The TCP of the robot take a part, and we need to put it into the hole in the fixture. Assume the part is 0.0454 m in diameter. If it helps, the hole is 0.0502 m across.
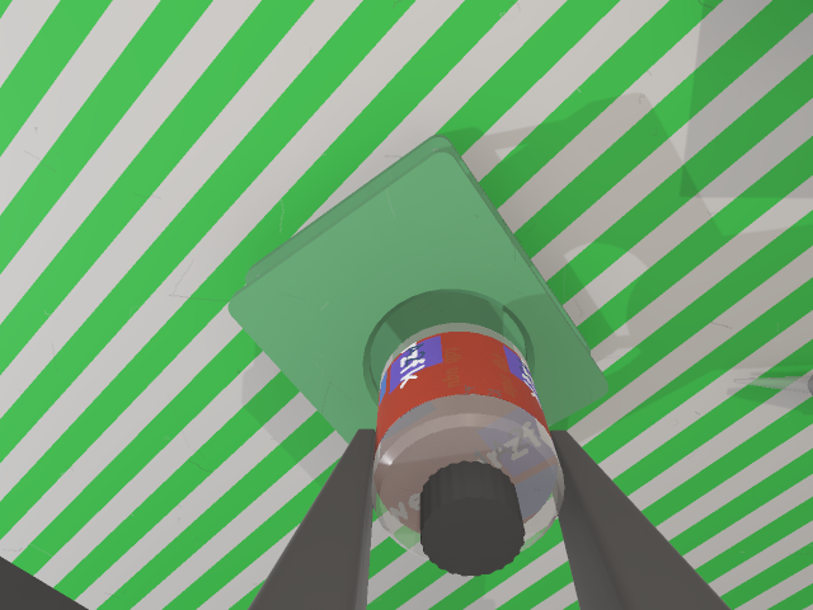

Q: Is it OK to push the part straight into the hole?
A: Yes. It's lined up and straight, so guide it straight in.

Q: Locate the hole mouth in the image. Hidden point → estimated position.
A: (448, 367)

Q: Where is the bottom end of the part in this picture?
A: (455, 387)

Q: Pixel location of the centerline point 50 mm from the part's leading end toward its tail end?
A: (468, 500)

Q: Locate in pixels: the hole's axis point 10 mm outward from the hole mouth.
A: (450, 384)

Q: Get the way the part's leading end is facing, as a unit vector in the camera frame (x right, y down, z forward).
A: [0.01, -0.42, 0.91]

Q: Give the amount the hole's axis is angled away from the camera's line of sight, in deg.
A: 30 degrees

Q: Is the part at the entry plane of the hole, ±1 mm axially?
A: no

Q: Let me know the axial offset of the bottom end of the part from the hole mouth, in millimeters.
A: 10.3 mm

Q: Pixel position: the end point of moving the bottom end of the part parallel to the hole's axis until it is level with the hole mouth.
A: (453, 370)

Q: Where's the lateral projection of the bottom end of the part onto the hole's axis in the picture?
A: (450, 384)

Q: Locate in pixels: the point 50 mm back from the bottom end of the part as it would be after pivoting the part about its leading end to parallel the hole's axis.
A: (468, 500)
